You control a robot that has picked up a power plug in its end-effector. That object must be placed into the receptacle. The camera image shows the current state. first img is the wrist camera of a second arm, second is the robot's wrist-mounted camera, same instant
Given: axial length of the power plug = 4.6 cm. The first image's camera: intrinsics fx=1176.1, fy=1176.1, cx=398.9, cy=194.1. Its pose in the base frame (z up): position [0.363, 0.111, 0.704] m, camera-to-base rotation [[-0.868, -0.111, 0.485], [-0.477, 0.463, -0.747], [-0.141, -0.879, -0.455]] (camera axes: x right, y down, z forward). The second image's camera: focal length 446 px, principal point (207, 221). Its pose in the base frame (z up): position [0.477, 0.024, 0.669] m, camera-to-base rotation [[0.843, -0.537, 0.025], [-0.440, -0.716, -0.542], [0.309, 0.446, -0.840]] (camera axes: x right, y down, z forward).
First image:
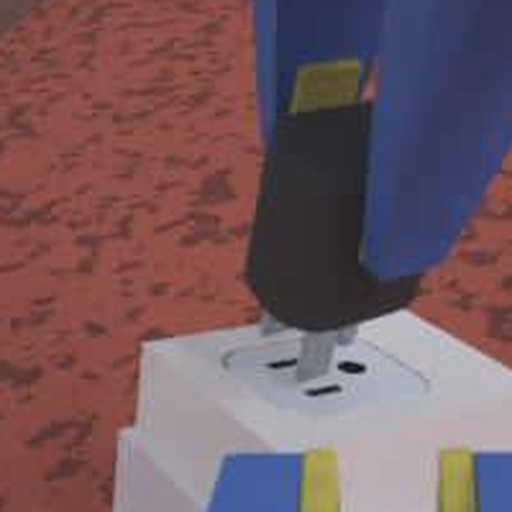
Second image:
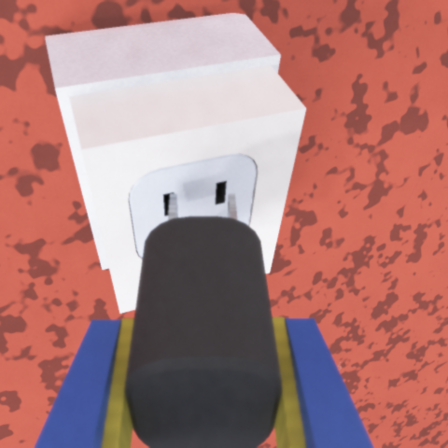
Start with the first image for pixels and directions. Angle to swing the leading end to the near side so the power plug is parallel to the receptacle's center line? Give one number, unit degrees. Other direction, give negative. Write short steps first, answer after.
If it were straight, the power plug would be seen about 67° from end-on
It's seen about 49° from end-on
Its tail end leans 67 - 49 = 18° to the near side, so its leading end points to the far side
=> 18
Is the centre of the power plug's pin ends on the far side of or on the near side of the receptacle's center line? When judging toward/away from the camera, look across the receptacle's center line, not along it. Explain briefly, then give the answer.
The first image: leading end at (316, 347), receptacle at (326, 372)
The second image: leading end at (202, 221), receptacle at (195, 213)
Let g be the gap along the axis, d the offset away from the first image's camera, and s the offset to the right in the first image
s ≈ -2.5 mm
In the first image it looks 4.3 mm out along the axis: 0.91 g + 0.4 d = 4.3
In the second image it looks 0.9 mm across the axis (right is positive): 0.59 d - 0.8 s = 0.9
Solving: g = 5.5 mm, d = -1.9 mm
=> Near side
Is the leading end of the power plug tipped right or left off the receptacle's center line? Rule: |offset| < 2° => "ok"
Left
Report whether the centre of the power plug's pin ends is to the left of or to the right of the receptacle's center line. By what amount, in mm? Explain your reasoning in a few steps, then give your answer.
Leading end at (316, 347), receptacle at (326, 372)
Gap along the axis ≈ 5.6 mm
Pushed straight in, it lands at (312, 375)
Its miss has a component of 13.5 px left
Scale that way ≈ 5.37 px/mm
Offset = 13.5 / 5.37 = 2.5 mm
=> Left, 2.5 mm
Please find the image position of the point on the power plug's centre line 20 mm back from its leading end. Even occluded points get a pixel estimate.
(336, 263)
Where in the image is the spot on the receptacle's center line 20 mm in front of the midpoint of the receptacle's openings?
(338, 272)
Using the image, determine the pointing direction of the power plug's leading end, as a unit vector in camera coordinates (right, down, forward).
[-0.21, 0.81, 0.55]
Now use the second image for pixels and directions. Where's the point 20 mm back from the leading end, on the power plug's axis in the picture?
(203, 287)
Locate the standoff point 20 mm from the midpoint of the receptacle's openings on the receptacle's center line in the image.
(223, 278)
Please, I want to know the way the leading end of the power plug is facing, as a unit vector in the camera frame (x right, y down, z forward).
[-0.01, -0.66, 0.75]
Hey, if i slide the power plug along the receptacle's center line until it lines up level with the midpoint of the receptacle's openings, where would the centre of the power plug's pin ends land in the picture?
(195, 204)
